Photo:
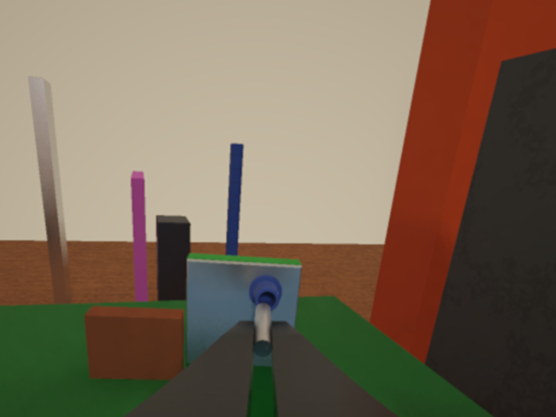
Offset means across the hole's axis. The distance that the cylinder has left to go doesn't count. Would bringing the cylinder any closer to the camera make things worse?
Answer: No
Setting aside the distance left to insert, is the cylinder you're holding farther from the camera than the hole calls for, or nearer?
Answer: Farther
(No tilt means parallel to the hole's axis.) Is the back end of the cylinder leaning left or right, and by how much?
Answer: Left, 3°
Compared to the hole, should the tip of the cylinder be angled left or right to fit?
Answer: Left.
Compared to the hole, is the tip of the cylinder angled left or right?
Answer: Right.
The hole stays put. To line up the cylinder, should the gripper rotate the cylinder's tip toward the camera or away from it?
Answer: Rotate the tip 2° toward the camera.
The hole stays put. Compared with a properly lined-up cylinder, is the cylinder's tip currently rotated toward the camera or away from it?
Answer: The tip is rotated 2° away from the camera.
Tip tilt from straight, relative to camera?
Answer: 2° away from the camera.
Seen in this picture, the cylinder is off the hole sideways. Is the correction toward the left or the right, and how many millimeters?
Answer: Toward the right, 2.3 mm
